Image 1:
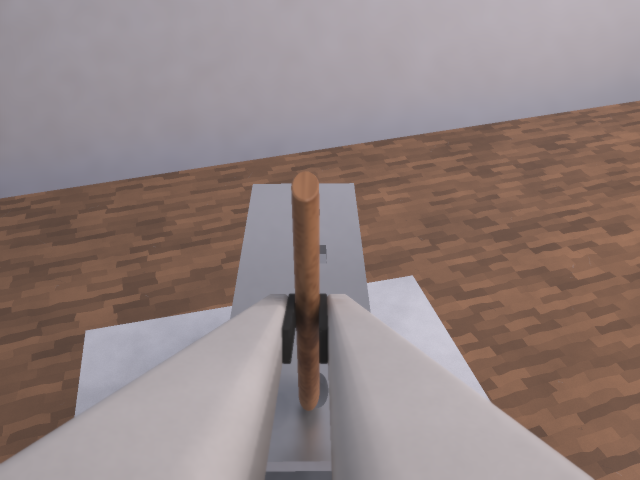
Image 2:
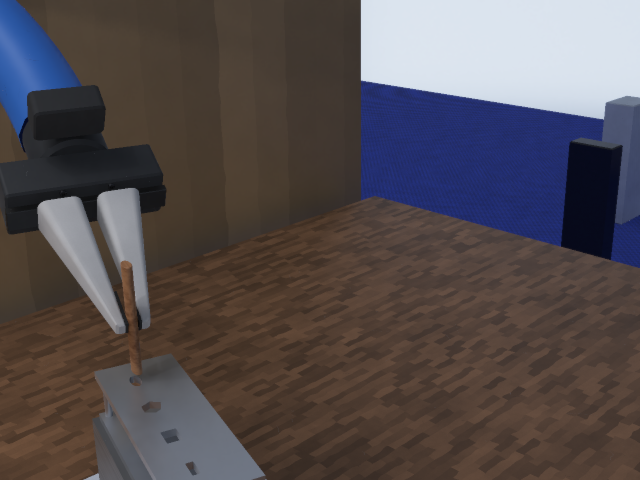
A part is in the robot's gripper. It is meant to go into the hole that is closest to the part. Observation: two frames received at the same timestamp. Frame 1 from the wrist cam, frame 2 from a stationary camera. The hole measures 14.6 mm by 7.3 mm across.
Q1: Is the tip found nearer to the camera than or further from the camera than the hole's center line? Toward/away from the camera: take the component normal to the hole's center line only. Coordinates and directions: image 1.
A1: Nearer
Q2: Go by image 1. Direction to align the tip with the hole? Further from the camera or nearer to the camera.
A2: Further
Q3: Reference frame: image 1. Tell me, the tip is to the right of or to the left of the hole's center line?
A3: Left
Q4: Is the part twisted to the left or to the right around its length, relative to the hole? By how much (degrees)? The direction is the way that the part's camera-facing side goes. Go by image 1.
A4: Left, 1°
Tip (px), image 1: (308, 393)
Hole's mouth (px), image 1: (317, 389)
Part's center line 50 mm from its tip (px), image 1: (306, 269)
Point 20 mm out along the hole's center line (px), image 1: (317, 346)
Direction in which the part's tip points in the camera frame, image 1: [0.00, 0.81, 0.58]
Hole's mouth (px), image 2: (135, 381)
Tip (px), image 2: (136, 370)
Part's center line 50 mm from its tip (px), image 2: (129, 301)
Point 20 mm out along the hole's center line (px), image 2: (132, 353)
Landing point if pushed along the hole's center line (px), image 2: (137, 376)
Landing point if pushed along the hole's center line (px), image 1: (309, 402)
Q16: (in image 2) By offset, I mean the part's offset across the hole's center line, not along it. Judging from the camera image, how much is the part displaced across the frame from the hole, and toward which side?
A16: 1.4 mm toward the right
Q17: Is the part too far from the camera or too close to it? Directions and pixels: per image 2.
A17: Too far from the camera, by 5.5 mm.
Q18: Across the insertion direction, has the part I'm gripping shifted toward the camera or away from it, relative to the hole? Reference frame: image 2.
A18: It has shifted away from the camera.
